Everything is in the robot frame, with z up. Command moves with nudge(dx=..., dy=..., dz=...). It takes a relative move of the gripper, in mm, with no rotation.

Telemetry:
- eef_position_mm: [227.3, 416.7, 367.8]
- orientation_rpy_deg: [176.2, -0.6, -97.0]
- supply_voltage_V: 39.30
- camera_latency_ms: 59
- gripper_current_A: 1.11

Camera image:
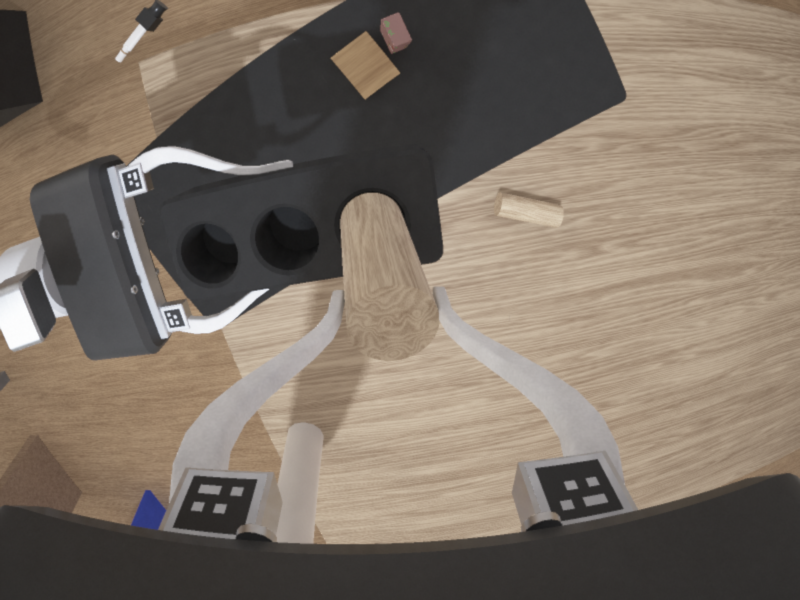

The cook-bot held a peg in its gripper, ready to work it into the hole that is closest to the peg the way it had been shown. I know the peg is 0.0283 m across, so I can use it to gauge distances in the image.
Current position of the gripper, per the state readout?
[227.3, 416.7, 367.8]

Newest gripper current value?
1.11 A
